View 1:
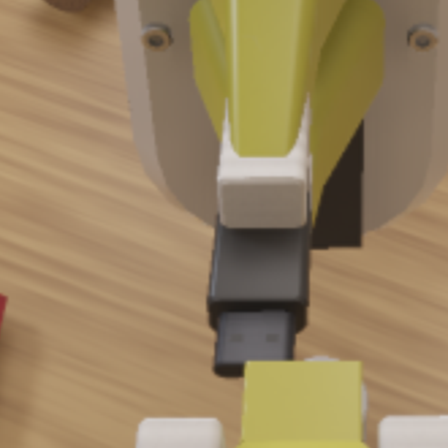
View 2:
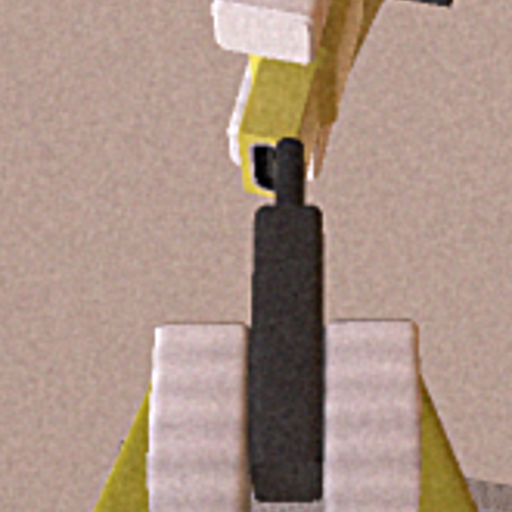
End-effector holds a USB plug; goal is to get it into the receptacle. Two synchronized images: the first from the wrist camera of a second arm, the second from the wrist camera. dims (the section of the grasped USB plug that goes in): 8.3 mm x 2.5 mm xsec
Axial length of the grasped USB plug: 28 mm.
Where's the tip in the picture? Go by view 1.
(253, 371)
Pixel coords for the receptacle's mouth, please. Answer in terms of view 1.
(304, 373)
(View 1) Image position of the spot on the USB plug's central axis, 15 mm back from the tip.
(261, 260)
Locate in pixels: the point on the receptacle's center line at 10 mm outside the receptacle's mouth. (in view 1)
(306, 283)
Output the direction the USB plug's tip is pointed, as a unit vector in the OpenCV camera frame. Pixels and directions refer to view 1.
[0.02, 0.60, -0.80]
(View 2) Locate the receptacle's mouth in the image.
(269, 168)
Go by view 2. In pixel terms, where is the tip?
(290, 158)
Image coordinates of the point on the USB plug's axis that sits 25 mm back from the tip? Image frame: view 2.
(287, 441)
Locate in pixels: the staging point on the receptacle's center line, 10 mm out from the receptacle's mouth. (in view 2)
(242, 266)
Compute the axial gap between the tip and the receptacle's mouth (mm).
1.4 mm
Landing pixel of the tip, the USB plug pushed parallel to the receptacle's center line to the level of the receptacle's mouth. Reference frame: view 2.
(294, 144)
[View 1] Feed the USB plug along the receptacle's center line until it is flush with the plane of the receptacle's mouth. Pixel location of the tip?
(252, 385)
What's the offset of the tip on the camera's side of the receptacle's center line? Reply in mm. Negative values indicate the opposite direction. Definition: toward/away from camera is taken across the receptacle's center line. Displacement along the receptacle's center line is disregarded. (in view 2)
5.7
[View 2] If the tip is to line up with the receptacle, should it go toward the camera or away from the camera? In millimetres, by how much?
Away, 5.7 mm
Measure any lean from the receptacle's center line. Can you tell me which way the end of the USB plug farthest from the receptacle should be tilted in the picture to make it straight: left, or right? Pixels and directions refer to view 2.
Left
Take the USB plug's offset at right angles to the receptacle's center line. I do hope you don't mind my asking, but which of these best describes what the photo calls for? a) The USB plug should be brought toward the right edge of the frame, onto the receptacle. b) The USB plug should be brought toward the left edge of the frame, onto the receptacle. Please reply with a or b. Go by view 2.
b
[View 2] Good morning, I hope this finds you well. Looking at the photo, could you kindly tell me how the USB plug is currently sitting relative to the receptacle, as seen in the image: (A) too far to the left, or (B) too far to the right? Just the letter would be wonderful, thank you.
B
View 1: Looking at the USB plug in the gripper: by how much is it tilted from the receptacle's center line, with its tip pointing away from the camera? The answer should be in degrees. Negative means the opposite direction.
-13
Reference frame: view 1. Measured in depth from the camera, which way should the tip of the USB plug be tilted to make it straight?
Away from the camera
